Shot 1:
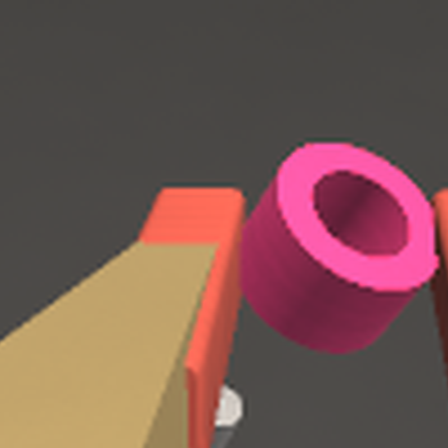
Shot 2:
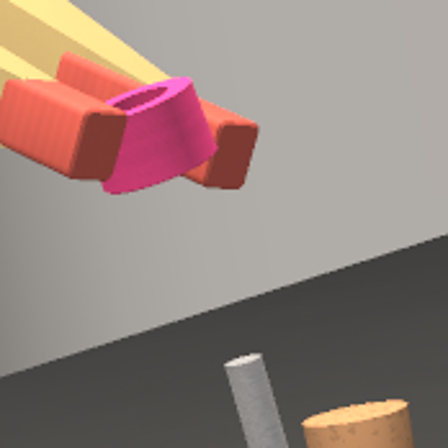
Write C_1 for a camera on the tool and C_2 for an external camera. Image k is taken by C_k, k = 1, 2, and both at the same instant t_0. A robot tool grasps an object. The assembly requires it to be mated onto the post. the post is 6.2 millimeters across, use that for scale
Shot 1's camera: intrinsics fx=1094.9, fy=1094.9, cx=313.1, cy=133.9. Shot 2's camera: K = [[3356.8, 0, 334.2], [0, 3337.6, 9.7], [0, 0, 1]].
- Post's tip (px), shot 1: (220, 405)
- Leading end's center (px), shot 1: (312, 279)
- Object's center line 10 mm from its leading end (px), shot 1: (351, 226)
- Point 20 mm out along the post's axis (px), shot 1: (262, 320)
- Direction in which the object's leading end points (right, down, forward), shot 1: [-0.43, 0.66, 0.62]
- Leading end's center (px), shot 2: (161, 170)
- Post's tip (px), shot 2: (243, 360)
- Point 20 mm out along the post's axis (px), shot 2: (209, 245)
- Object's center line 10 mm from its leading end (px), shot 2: (139, 114)
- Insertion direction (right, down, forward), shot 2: [0.27, 0.96, 0.09]
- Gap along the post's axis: 34 mm
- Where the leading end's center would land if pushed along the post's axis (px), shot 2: (218, 366)
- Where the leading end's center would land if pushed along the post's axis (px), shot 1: (232, 433)
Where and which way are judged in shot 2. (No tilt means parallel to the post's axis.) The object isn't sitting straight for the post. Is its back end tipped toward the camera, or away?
Toward
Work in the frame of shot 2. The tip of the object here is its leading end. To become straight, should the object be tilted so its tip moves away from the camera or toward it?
It should be tilted so its tip moves toward the camera.
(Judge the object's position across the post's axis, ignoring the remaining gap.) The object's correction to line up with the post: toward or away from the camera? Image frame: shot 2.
Toward
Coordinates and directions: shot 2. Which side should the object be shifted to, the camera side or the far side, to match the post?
The camera side, 1 mm.
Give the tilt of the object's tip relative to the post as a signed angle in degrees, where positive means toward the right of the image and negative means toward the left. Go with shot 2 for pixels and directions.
+5°
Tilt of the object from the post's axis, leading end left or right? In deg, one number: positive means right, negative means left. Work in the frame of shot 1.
-6
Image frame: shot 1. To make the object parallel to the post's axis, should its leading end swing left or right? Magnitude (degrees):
6° right
